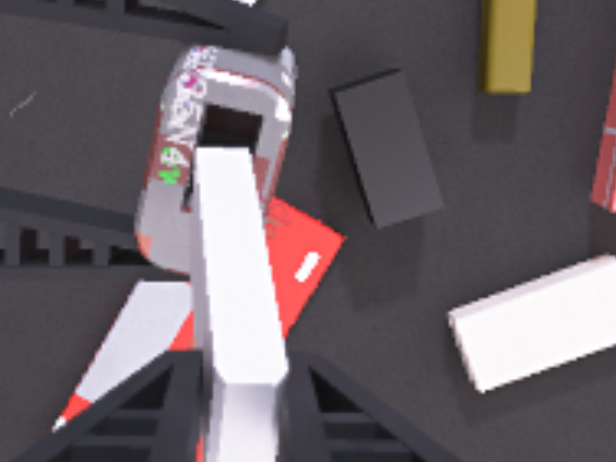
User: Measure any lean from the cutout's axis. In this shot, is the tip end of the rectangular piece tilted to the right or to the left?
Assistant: It's tilted to the left.
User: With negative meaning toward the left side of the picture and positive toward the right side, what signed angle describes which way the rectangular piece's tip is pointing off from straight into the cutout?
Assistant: -9.6°
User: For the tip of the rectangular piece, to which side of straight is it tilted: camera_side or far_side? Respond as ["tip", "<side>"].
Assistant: ["tip", "camera_side"]
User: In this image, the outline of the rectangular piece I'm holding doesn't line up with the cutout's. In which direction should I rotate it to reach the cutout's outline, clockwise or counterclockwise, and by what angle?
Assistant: Clockwise, 7.8°.
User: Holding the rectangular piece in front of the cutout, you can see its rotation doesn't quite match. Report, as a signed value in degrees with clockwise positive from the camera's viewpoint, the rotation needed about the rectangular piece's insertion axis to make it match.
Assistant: +7.8 degrees
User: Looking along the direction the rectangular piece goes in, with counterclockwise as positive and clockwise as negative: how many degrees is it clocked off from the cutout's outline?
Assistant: 7.8°
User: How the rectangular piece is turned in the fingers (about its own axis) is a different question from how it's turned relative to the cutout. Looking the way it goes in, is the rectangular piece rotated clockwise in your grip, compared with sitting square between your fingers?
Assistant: Yes
